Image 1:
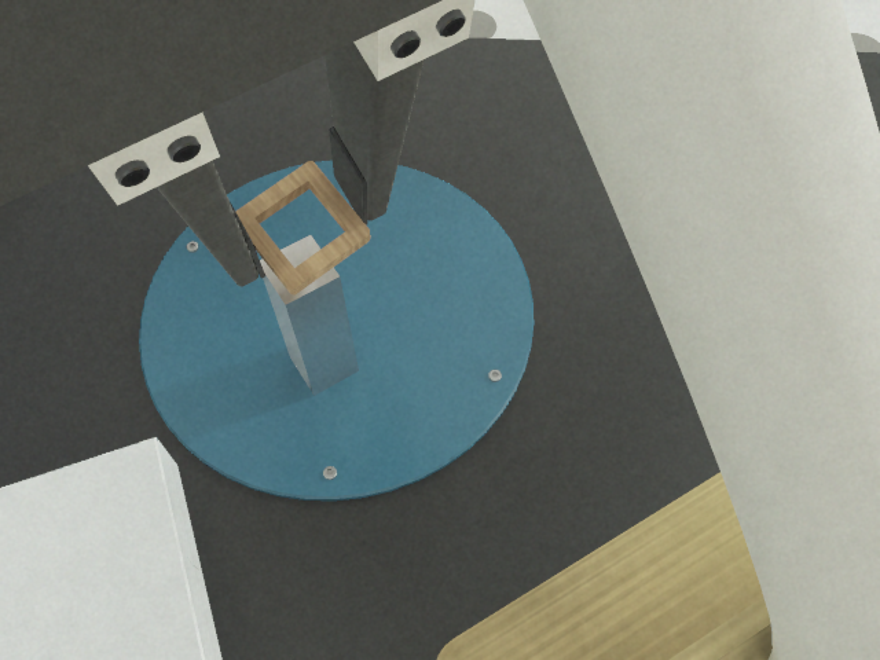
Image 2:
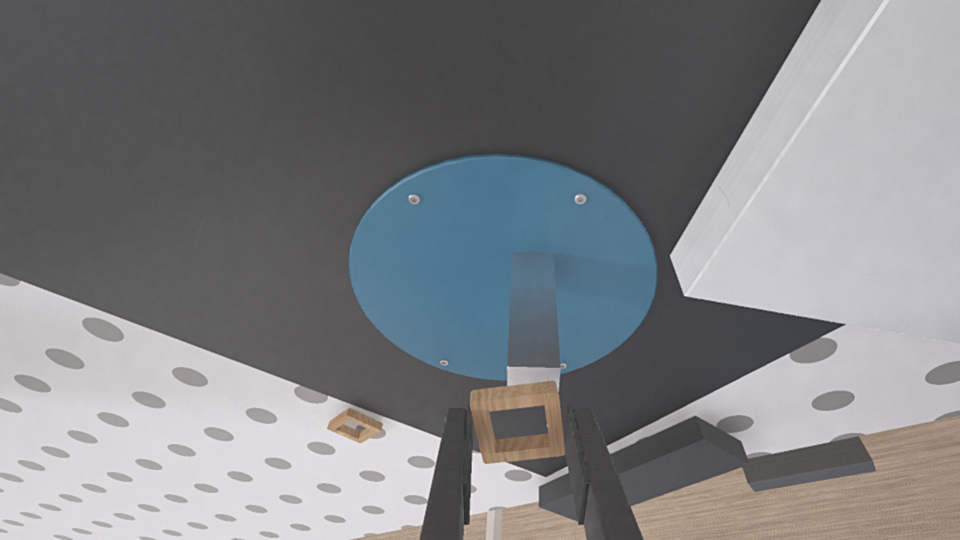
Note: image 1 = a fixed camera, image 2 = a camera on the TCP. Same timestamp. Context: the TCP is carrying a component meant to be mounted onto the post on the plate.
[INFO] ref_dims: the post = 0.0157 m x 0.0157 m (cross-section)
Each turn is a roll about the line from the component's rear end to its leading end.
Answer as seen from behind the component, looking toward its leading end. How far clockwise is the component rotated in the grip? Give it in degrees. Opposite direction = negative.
-8.9
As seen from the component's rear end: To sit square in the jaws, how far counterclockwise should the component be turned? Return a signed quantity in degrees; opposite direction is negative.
-8.9
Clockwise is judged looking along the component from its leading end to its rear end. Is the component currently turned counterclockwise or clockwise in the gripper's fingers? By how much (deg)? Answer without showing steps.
clockwise, 8.9 deg
